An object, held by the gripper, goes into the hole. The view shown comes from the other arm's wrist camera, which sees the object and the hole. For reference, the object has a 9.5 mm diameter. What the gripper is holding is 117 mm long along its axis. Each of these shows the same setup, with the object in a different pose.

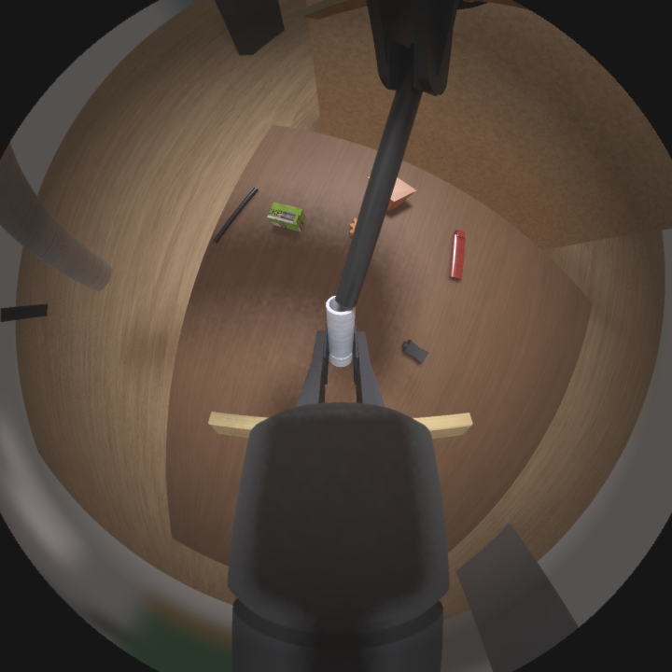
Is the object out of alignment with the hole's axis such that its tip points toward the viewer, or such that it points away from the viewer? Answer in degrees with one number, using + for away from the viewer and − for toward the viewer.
-16
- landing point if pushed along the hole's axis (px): (345, 305)
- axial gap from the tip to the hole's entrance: 2.1 mm

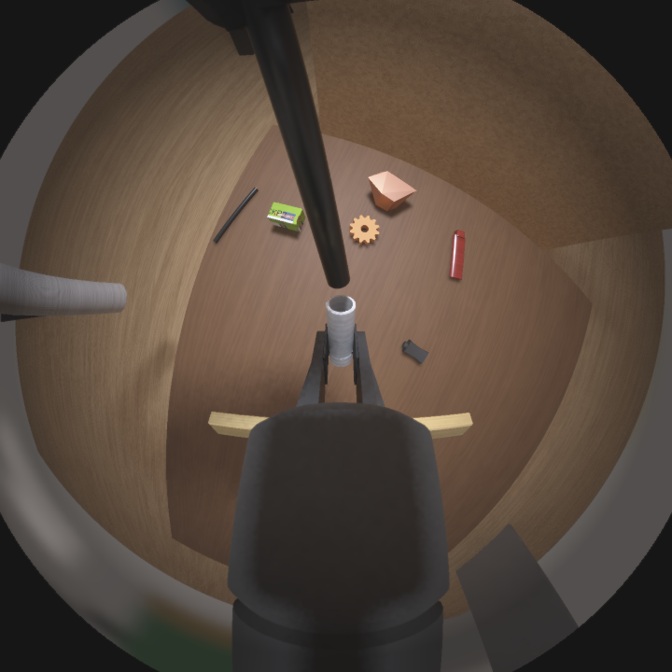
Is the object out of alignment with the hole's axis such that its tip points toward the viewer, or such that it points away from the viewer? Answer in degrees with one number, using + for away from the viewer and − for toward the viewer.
14
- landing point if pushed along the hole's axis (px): (338, 300)
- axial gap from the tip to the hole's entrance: 11.2 mm

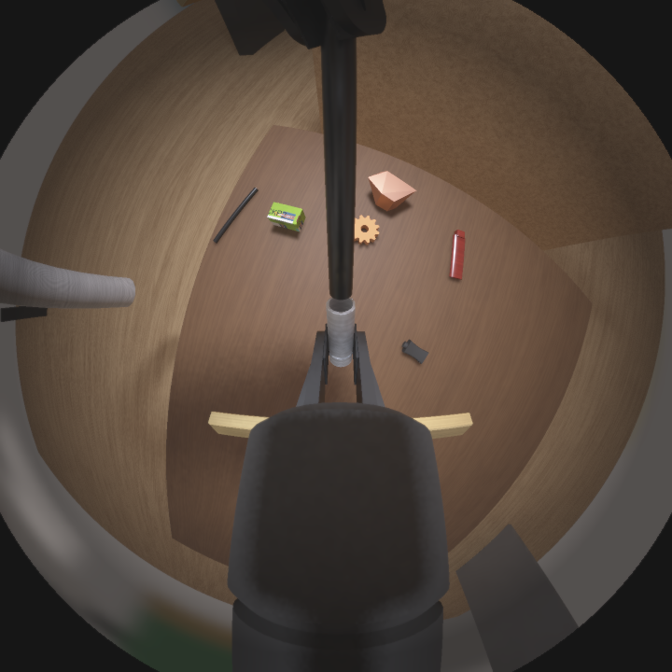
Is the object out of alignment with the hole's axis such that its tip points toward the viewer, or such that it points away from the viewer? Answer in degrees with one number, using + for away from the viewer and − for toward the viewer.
0
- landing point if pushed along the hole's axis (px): (340, 303)
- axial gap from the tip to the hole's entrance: 6.3 mm

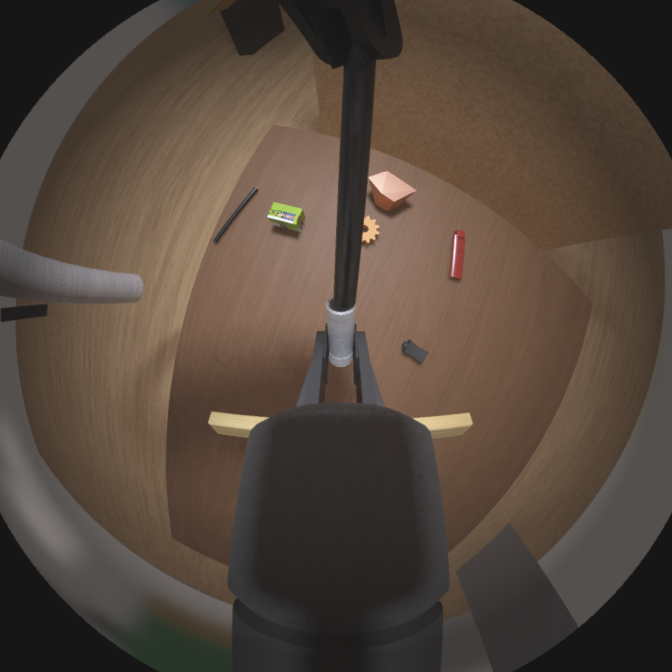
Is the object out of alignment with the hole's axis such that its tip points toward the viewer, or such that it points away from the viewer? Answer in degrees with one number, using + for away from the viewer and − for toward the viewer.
-5
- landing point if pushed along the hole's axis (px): (344, 304)
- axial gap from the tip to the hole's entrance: 2.0 mm

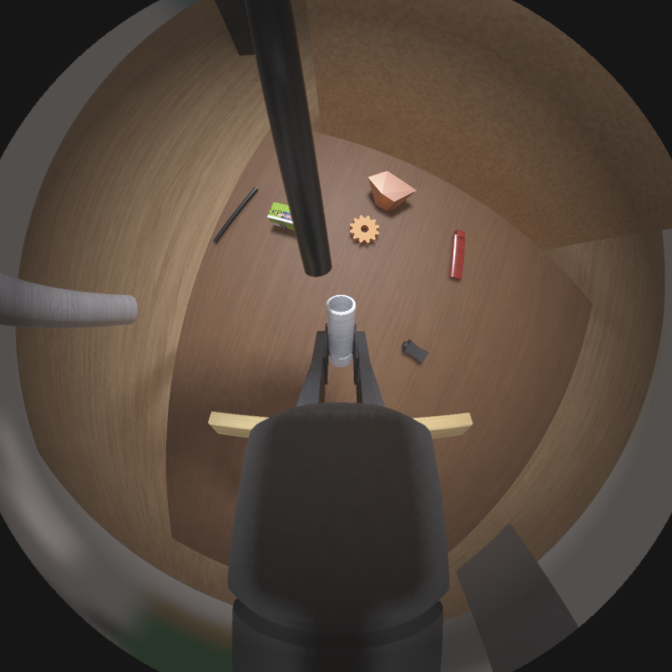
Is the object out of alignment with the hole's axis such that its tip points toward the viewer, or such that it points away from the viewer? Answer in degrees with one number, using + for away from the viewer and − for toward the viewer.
6
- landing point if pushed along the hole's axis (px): (322, 318)
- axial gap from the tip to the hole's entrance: 24.1 mm
